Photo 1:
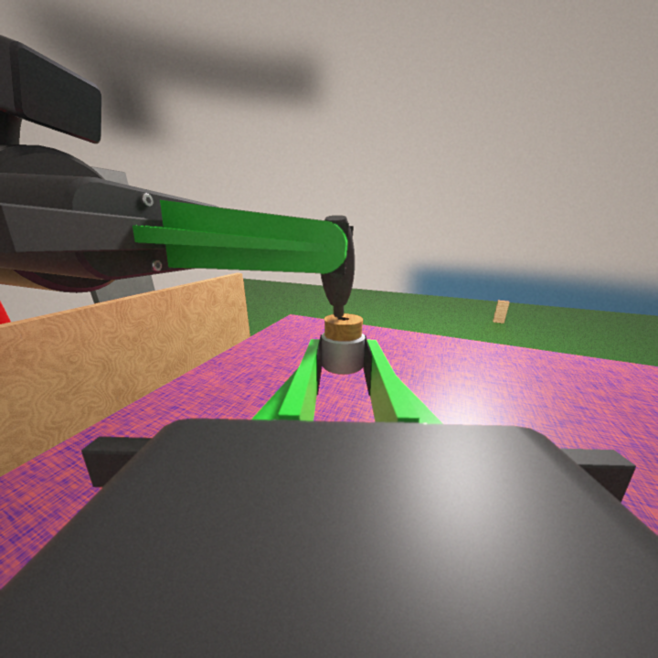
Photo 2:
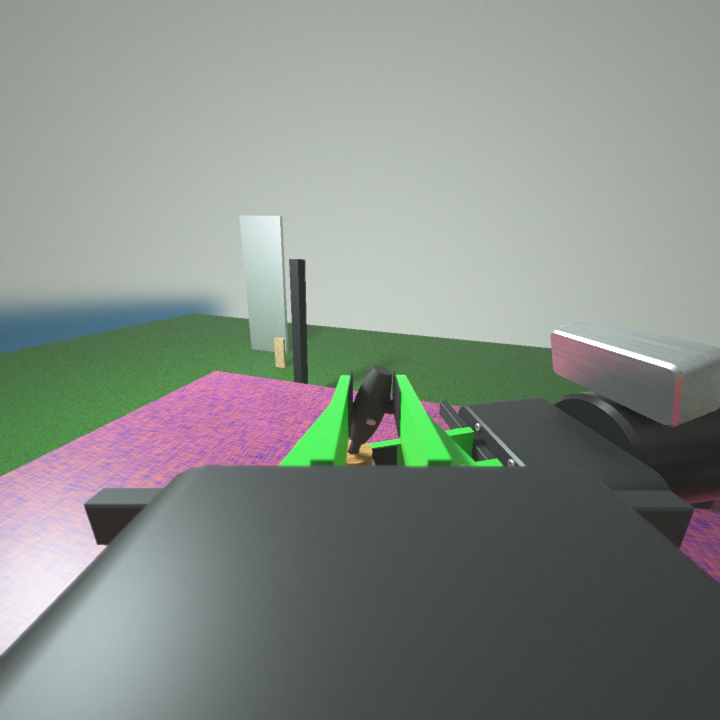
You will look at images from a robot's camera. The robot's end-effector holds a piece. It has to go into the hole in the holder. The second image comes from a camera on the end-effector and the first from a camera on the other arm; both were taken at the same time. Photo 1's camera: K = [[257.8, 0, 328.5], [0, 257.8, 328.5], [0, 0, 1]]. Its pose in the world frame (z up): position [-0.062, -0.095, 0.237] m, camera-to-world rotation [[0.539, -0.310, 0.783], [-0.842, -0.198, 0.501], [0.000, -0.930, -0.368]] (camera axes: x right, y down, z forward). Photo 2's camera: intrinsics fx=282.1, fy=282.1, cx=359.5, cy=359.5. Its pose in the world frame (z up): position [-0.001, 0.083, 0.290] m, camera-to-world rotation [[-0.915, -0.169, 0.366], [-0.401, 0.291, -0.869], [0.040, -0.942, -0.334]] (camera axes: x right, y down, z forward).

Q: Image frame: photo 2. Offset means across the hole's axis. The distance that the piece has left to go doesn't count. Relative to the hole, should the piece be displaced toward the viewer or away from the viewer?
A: Away from the viewer

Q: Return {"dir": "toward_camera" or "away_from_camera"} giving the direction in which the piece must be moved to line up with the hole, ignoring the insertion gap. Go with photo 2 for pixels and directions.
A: {"dir": "away_from_camera"}

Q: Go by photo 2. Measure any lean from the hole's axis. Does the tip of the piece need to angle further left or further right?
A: Further right

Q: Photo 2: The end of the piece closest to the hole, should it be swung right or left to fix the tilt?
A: It should be swung right.

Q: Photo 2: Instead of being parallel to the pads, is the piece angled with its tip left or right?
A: left

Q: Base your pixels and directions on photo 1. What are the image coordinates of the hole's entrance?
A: (343, 318)

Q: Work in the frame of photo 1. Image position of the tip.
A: (338, 315)

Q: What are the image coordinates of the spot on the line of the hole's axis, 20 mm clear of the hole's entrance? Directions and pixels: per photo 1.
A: (344, 280)

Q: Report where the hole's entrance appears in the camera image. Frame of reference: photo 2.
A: (353, 450)

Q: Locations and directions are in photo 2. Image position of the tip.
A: (353, 450)

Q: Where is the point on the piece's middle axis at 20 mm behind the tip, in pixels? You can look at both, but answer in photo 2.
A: (364, 419)

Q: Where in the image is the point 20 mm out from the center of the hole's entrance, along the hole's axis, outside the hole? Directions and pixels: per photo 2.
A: (352, 418)

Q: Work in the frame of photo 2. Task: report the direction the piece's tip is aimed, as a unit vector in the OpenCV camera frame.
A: [-0.30, 0.90, 0.33]

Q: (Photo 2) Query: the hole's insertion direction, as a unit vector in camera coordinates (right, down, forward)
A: [0.01, 0.94, 0.34]

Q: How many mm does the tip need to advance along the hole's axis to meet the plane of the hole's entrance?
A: 2 mm

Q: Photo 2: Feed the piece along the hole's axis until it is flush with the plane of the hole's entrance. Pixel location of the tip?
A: (353, 453)

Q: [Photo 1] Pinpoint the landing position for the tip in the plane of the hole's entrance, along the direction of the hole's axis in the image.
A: (338, 318)

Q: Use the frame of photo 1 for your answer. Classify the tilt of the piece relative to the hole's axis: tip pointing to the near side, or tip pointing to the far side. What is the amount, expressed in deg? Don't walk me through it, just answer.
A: far side, 18°

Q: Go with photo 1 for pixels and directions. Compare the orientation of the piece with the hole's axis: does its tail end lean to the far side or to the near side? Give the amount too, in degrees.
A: near side, 18°
